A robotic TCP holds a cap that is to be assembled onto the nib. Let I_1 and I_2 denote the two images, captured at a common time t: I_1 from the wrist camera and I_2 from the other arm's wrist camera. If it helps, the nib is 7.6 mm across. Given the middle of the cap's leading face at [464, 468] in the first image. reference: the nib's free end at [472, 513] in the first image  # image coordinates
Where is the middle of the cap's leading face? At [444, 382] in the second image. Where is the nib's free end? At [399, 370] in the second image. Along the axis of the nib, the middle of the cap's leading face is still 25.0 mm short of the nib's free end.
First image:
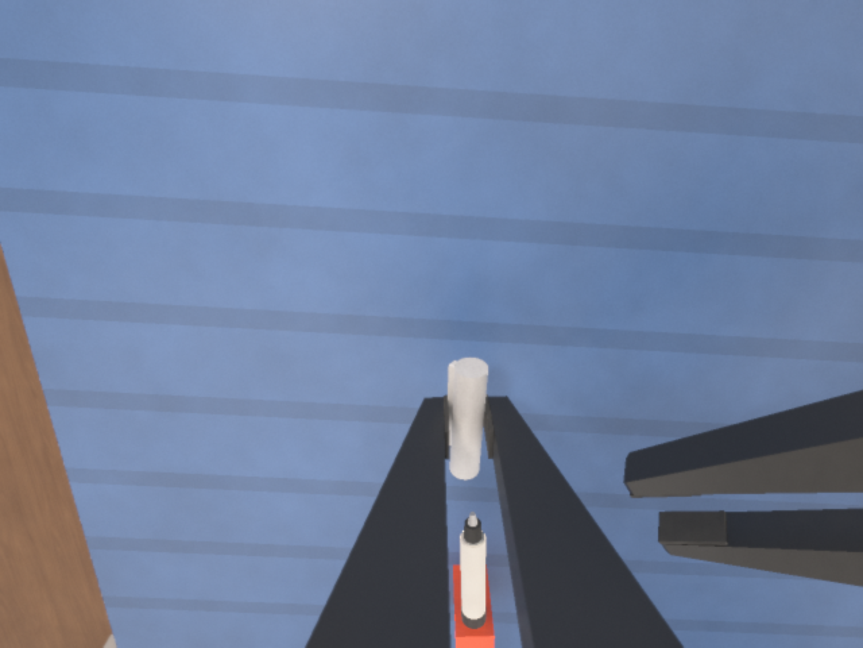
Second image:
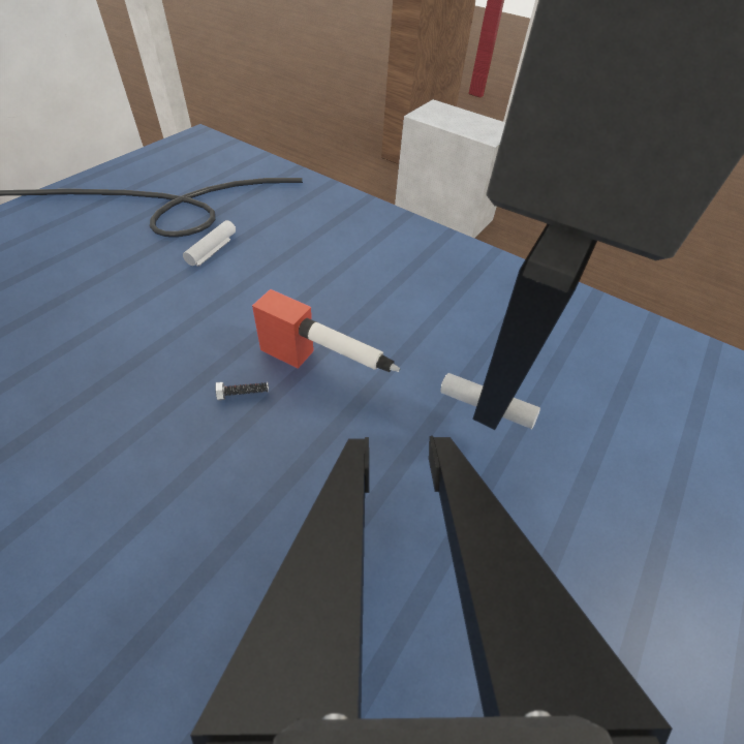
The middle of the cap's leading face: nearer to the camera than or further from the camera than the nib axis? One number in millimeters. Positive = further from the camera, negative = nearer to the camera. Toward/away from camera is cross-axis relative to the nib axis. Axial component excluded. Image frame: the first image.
-2.4
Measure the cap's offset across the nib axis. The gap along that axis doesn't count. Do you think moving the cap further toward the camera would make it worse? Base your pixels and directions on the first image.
Yes
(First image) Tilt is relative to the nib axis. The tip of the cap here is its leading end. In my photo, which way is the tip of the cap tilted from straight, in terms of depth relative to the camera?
Away from the camera
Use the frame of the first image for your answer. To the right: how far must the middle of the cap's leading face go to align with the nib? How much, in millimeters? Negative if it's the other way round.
3.0
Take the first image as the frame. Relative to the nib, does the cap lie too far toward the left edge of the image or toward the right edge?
It lies too far toward the left edge.
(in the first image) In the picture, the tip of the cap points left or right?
left
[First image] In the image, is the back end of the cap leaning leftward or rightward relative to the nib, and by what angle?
Rightward, 4°
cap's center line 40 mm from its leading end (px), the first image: [470, 386]
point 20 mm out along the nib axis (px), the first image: [472, 474]
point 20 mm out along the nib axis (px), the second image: [433, 385]
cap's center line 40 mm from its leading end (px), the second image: [519, 411]
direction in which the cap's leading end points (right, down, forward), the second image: [-0.84, -0.34, 0.41]
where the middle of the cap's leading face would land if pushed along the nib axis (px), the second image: [402, 363]
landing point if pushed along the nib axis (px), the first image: [465, 518]
